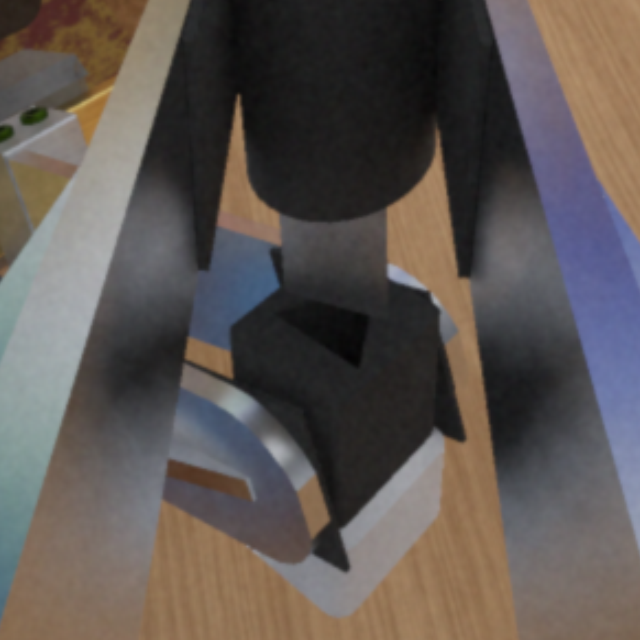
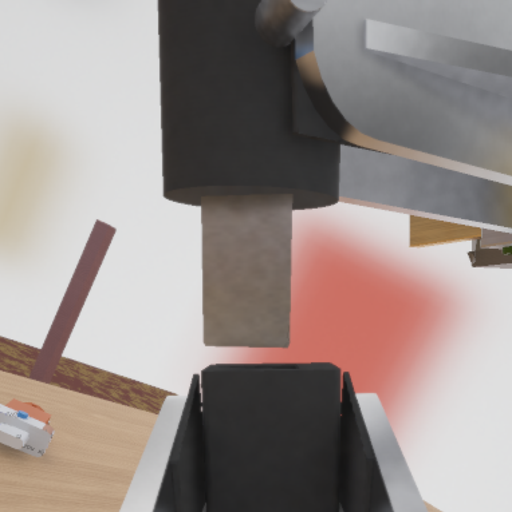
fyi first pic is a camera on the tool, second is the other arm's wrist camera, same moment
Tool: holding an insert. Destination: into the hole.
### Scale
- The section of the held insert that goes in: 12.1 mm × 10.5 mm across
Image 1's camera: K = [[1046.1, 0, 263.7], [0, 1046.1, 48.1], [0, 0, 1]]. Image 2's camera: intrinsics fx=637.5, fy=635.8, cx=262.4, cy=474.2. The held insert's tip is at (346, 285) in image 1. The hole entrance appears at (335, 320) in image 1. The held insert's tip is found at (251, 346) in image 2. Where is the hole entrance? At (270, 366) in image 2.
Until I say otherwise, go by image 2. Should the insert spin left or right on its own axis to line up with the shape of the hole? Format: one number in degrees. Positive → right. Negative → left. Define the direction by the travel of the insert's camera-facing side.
-18
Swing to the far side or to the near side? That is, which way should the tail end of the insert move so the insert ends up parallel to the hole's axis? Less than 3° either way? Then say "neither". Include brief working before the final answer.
If it were straight, the insert would be seen about 88° from end-on
It's seen about 87° from end-on
Its tail end leans 88 - 87 = 1° to the near side, so its tip points to the far side
Answer: neither
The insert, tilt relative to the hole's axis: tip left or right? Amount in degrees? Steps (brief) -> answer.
Tip at (251, 346)
30 mm back along its center line: (252, 110)
If it were straight, that would be at (247, 111)
The difference has a component of 5.1 px right
At about 7.7 px/mm, that's 5.1 / 7.7 = 0.7 mm
Its tail end leans asin(0.7 / 30) = 1° that way, so its tip points left
Answer: Left, 1°
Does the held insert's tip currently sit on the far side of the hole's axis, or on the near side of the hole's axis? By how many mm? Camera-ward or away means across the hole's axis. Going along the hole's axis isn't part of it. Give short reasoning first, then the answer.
Image 2: tip at (251, 346), hole at (270, 366)
Image 1: tip at (346, 285), hole at (335, 320)
Let g be the gap along the axis, d the offset away from image 2's camera, and s the offset to the right in image 2
s ≈ -2.7 mm
In image 2 it looks 2.9 mm out along the axis: 1.0 g + 0.06 d = 2.9
In image 1 it looks 1.3 mm across the axis (right is positive): 0.77 d - 0.63 s = 1.3
Solving: g = 2.9 mm, d = -0.5 mm
Answer: Near side, 0.5 mm
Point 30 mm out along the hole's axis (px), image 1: (334, 97)
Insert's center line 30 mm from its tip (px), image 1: (338, 59)
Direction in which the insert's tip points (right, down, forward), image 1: [0.07, 0.85, 0.52]
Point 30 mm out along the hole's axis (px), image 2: (268, 137)
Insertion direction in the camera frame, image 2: [0.01, 0.97, 0.23]
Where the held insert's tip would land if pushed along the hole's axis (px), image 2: (252, 367)
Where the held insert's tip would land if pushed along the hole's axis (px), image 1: (346, 304)
